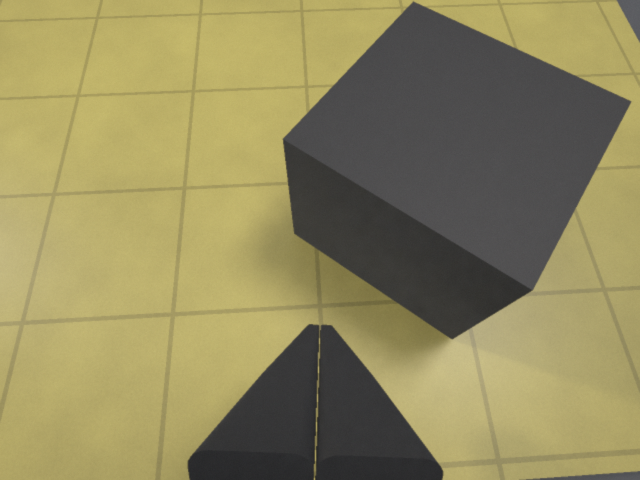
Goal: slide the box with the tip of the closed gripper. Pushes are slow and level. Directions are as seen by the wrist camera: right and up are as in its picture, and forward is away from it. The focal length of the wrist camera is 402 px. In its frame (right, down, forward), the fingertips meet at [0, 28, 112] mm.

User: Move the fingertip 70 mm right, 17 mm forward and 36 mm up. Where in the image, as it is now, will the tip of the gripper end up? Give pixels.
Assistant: [538, 214]

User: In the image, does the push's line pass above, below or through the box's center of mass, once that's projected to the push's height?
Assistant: Below it

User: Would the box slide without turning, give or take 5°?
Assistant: No.

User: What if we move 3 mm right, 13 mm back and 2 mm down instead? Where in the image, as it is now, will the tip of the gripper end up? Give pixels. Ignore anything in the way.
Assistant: [331, 360]

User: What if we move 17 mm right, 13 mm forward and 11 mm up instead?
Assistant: [375, 292]
